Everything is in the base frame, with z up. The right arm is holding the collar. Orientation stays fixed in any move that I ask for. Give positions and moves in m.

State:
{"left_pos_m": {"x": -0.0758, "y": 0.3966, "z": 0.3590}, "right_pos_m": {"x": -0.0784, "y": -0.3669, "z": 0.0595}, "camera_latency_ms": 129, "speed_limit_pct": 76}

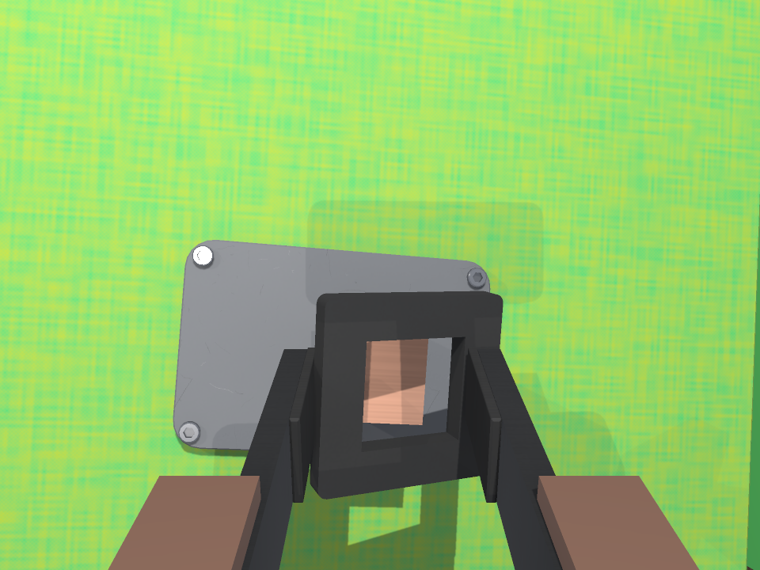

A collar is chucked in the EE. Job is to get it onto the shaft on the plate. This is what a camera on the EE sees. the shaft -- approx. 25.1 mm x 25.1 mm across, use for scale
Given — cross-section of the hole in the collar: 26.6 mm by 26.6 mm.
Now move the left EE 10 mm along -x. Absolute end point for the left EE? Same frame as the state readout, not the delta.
{"x": -0.0858, "y": 0.3966, "z": 0.3590}
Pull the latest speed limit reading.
76%
